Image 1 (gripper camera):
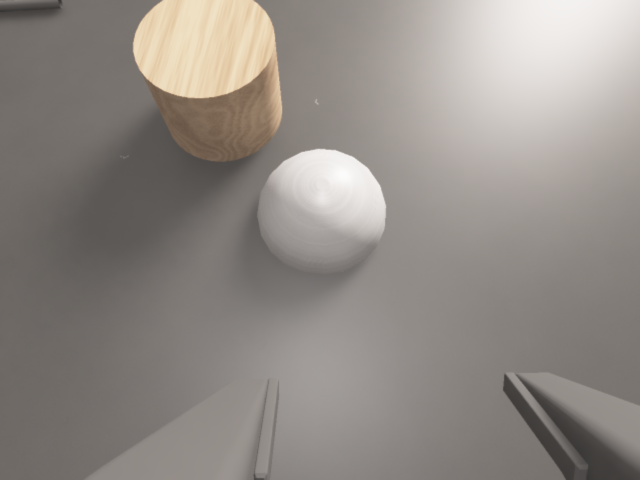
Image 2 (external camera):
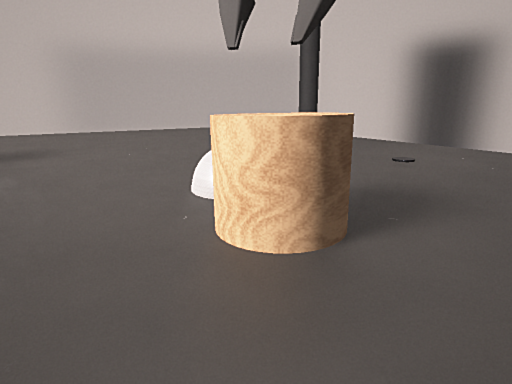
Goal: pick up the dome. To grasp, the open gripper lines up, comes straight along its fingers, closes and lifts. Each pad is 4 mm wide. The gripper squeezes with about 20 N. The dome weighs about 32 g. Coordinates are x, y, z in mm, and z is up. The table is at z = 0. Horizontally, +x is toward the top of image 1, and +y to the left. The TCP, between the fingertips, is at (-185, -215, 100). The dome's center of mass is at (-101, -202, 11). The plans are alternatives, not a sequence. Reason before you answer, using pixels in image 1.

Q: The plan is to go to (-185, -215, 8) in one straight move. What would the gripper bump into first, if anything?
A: Path of the gripper's tip: (391, 383) to (356, 405)
Height above the table: 100 mm to 8 mm
Nothing is in the way.
Answer: Nothing

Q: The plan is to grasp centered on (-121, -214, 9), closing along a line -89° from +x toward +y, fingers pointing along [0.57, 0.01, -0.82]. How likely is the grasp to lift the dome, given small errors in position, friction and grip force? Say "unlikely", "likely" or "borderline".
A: Open fingertips: (294, 249) and (403, 247)
Their height above the table: 9 mm
Way in: a finger hits the dome at (292, 248).
Answer: unlikely
